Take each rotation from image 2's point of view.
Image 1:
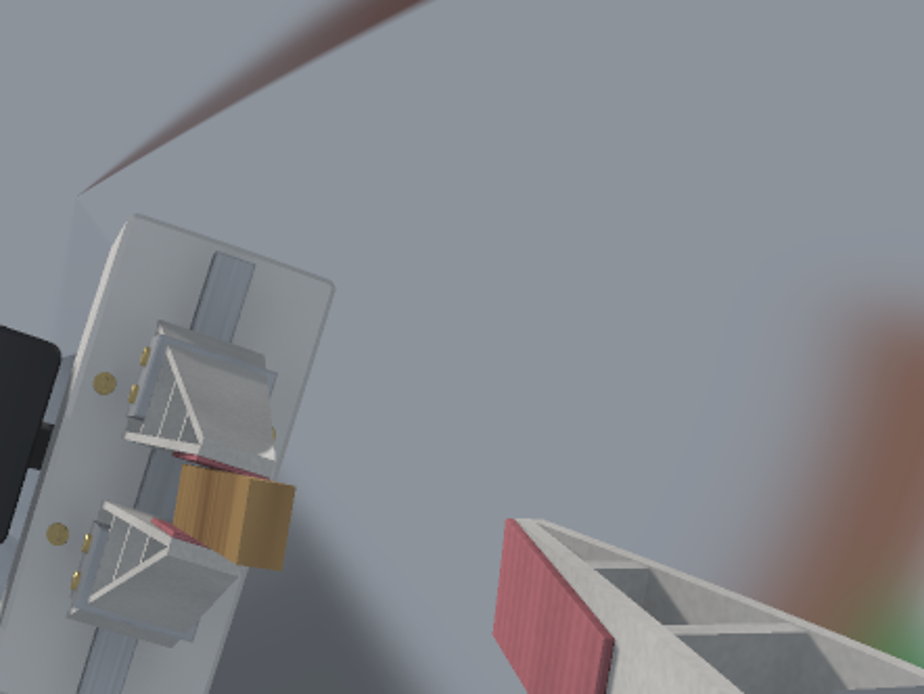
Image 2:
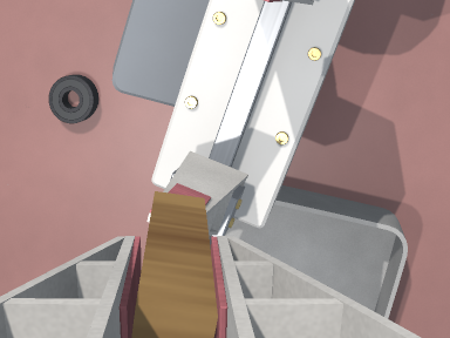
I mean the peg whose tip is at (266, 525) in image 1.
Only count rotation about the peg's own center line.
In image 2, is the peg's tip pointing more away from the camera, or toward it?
Away
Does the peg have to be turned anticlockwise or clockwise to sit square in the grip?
Anticlockwise
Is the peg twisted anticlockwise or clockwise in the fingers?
Clockwise
